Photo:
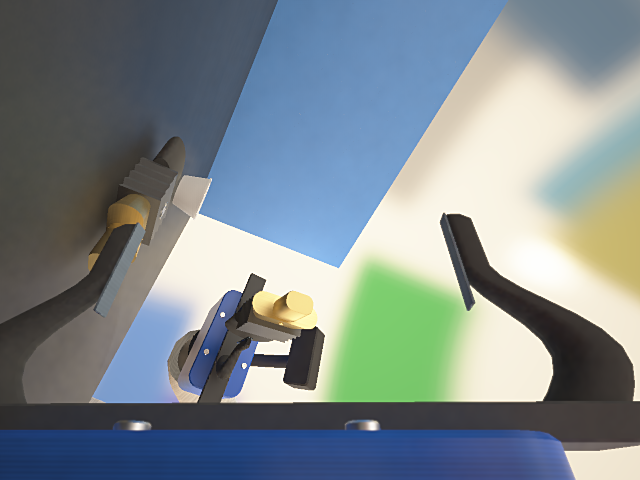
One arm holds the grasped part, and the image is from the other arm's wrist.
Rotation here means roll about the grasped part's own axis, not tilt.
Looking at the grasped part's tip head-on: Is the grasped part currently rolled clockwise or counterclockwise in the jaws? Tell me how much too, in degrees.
6° counterclockwise
